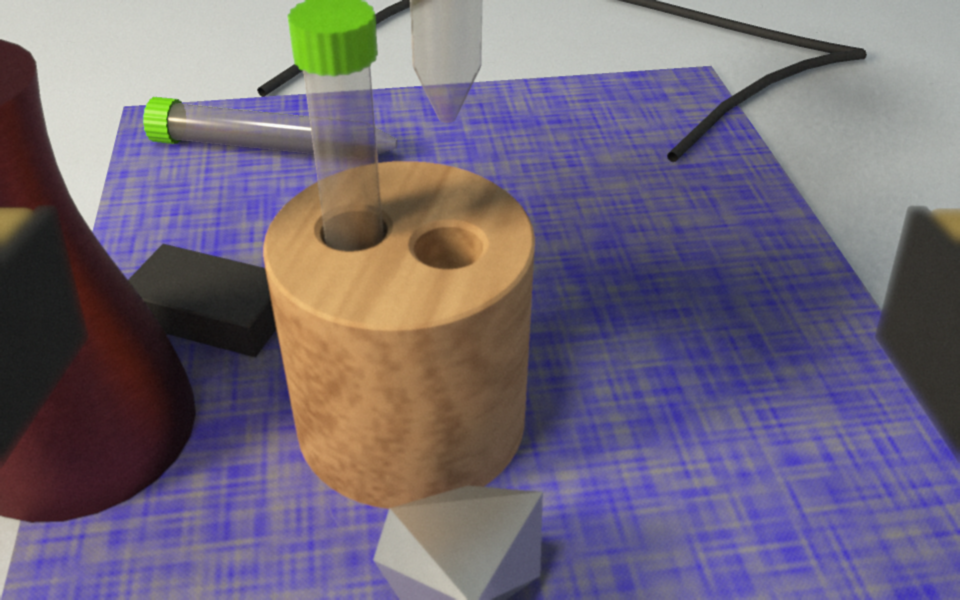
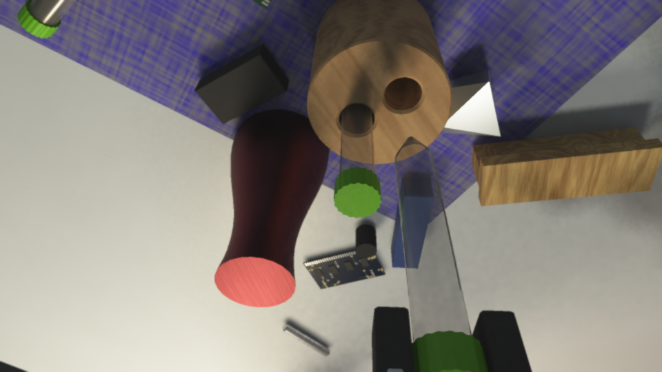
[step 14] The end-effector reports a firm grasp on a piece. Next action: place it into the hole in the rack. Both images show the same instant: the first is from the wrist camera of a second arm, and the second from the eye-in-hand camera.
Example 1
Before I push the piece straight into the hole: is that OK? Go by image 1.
Yes. It's lined up and straight, so guide it straight in.
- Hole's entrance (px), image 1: (448, 243)
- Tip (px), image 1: (447, 118)
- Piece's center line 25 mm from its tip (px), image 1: (446, 11)
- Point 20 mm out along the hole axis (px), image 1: (447, 176)
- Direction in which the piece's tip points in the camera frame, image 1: [-0.02, 0.75, 0.66]
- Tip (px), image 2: (410, 140)
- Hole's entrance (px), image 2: (403, 95)
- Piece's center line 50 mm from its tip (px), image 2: (424, 228)
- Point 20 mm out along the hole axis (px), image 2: (406, 119)
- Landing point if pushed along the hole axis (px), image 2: (403, 95)
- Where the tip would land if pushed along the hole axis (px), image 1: (449, 243)
